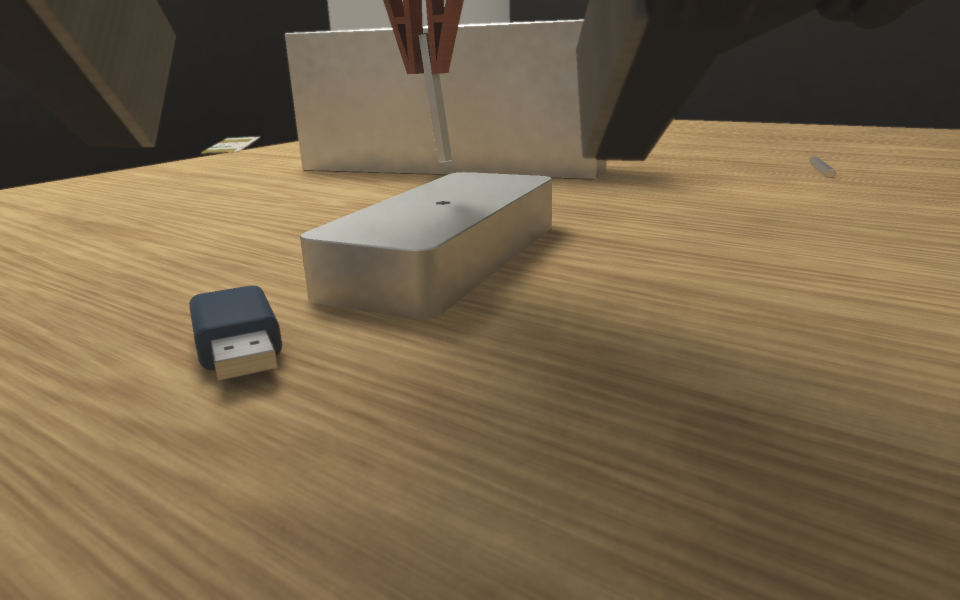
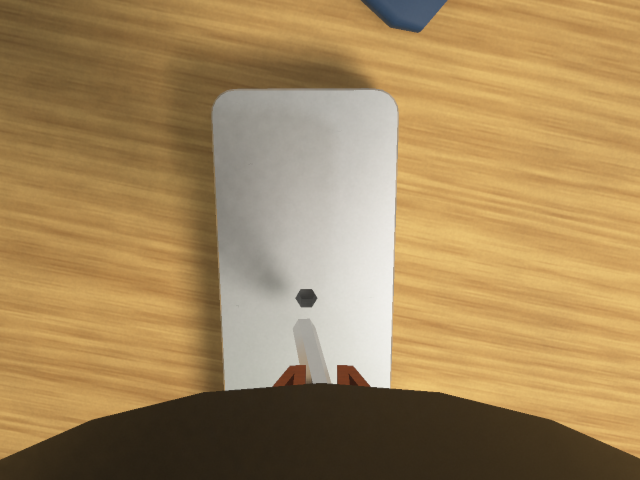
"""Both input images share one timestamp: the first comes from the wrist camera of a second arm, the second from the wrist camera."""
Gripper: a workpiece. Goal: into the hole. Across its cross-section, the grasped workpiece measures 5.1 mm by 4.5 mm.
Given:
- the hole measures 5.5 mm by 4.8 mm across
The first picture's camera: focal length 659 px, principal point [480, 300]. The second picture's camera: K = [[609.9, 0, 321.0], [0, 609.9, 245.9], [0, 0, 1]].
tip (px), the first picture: [445, 161]
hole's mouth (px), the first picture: [443, 202]
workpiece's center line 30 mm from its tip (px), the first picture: [430, 62]
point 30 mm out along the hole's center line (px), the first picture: [437, 106]
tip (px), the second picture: [303, 327]
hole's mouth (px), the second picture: [306, 298]
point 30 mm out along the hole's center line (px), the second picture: [302, 349]
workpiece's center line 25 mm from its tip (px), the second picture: [316, 380]
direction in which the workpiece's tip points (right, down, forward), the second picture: [-0.12, -0.26, 0.96]
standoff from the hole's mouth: 13 mm
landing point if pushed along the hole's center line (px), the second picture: [305, 307]
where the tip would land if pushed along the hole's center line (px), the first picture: [447, 201]
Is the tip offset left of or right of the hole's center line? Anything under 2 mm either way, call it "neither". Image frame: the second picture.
neither
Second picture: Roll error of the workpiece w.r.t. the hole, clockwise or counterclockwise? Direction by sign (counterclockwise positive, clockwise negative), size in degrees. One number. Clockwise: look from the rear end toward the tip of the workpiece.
-0.1
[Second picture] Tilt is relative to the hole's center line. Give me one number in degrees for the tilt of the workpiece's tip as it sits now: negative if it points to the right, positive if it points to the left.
+7.1°
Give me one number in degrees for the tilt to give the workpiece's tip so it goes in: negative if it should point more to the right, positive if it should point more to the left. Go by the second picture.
-7.1°
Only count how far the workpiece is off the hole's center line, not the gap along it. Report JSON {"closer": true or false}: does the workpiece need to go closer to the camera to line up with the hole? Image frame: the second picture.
{"closer": true}
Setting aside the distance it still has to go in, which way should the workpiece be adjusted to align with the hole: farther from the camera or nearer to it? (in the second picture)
Nearer
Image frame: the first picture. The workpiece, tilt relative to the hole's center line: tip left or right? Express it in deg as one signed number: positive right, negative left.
5.9
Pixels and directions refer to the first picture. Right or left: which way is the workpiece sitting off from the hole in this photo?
right
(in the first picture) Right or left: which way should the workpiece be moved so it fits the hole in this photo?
left
